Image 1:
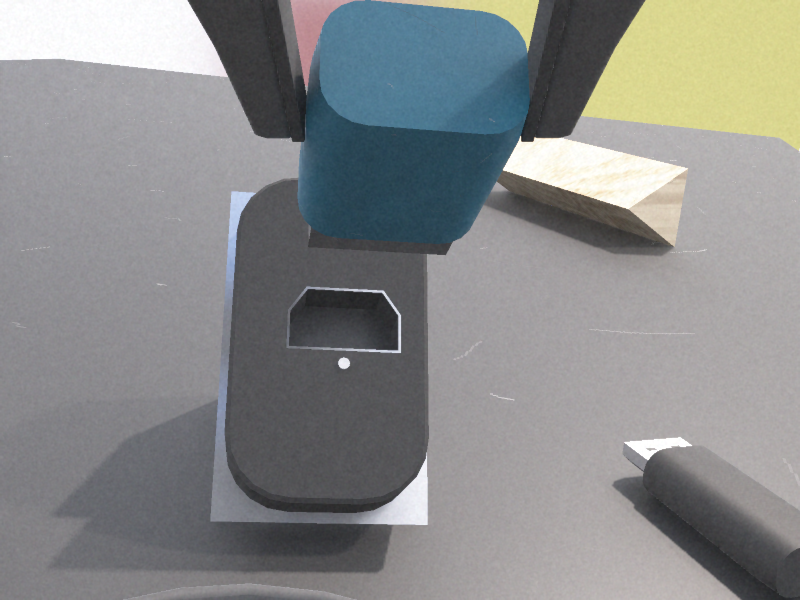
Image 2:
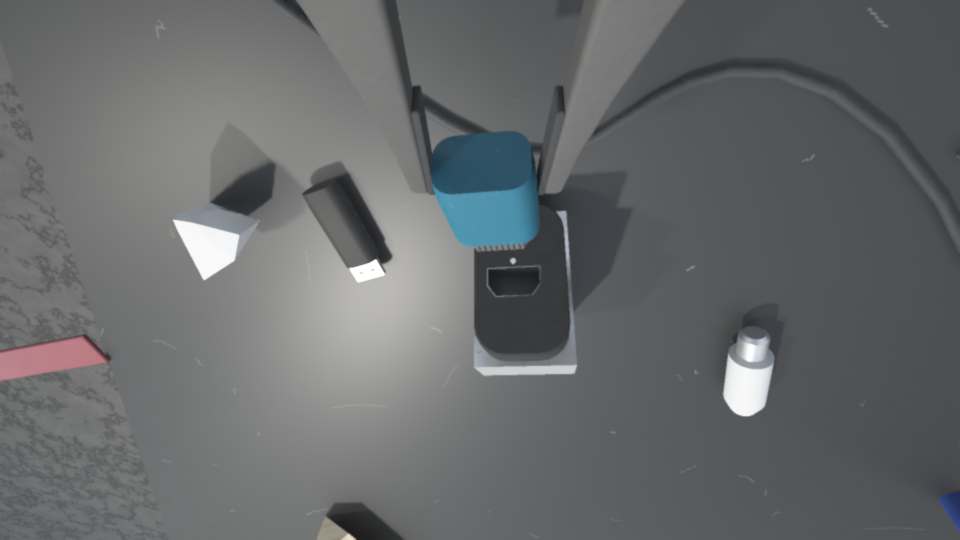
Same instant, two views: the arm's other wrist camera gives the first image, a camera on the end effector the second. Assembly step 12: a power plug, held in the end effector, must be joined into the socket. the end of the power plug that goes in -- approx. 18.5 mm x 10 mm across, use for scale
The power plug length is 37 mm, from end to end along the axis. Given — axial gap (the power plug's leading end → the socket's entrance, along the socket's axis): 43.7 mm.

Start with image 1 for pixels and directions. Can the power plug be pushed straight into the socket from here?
Yes. It's lined up and straight, so guide it straight in.
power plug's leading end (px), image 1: (377, 217)
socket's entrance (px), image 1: (344, 319)
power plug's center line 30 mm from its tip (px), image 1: (414, 102)
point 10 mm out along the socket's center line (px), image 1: (350, 300)
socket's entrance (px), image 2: (513, 281)
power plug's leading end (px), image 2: (500, 234)
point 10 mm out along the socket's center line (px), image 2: (511, 272)
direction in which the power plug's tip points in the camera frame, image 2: [0.15, 0.33, 0.93]
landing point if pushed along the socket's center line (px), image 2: (513, 281)
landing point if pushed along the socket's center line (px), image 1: (345, 318)
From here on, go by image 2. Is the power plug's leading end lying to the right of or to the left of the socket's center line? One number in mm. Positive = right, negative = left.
-0.1
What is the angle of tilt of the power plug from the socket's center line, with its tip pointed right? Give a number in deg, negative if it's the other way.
0
